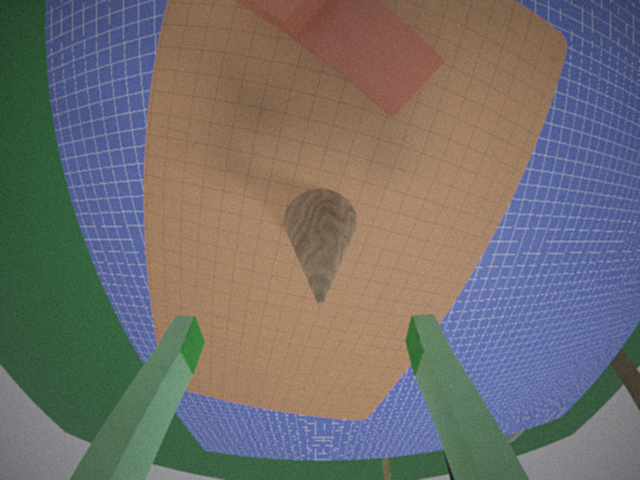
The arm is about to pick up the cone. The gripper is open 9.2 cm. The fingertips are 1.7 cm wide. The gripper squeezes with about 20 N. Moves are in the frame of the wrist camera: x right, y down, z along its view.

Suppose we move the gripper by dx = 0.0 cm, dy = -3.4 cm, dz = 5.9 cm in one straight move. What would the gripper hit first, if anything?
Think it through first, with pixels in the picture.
Path of the gripper's tip: [301, 332] to [307, 249]
Height above the table: 12.5 cm to 5.7 cm
Nothing is in the way.
Answer: Nothing

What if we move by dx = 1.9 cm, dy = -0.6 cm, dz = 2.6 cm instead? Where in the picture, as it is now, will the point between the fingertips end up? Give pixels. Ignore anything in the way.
[341, 305]

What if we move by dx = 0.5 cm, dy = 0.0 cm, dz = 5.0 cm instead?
[315, 308]
